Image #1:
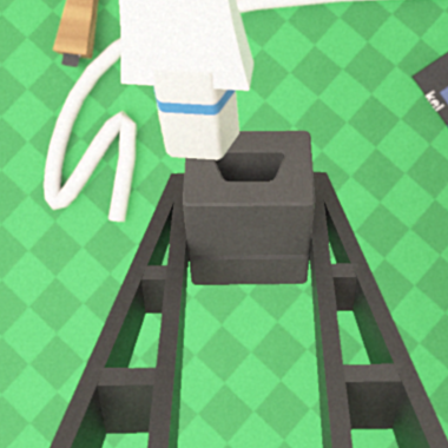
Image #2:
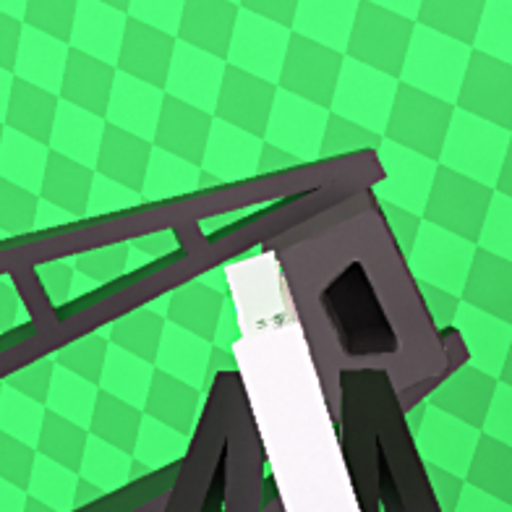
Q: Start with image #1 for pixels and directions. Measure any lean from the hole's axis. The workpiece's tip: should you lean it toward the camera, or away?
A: away
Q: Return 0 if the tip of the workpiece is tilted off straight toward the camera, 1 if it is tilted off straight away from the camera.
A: 0
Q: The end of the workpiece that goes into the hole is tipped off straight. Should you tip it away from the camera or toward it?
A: away
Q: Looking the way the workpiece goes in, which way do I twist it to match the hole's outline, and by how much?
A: Counterclockwise, 7°
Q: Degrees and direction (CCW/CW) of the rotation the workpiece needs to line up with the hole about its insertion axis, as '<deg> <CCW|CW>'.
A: 7 CCW
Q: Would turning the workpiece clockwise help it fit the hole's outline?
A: No.
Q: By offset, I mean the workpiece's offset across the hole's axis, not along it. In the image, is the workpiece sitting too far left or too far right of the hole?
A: Left
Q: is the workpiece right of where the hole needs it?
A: no
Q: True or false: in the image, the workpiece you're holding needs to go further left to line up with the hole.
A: False
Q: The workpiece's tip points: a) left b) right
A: b
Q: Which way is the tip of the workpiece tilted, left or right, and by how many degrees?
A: Right, 3 degrees
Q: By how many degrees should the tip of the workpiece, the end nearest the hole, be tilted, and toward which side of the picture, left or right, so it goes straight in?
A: 3° to the left
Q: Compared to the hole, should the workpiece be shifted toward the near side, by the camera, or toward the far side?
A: Toward the far side, 7.7 mm.
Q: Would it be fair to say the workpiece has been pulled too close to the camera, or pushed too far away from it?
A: pulled
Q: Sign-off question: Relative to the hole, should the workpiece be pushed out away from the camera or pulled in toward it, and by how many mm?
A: Out away from the camera, 7.7 mm
